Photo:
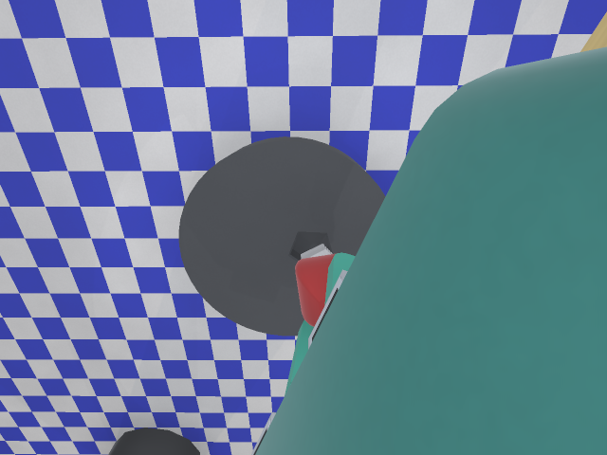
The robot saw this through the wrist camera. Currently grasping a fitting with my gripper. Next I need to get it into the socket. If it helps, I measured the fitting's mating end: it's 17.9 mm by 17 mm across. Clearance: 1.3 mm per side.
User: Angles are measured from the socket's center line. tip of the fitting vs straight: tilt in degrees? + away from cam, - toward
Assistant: +13°

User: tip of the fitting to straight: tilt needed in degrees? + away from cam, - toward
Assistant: -13°

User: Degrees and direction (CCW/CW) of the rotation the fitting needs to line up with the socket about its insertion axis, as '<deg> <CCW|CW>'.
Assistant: 28 CW

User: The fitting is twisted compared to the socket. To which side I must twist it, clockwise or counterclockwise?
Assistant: Clockwise

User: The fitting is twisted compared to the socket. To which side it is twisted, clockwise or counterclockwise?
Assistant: Counterclockwise

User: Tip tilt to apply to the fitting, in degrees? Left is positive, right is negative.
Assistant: -5°

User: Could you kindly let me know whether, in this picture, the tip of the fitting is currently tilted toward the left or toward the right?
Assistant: The tip is tilted toward the left.

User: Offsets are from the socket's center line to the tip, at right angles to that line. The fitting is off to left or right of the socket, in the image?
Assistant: Right

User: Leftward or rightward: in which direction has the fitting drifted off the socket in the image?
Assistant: Rightward
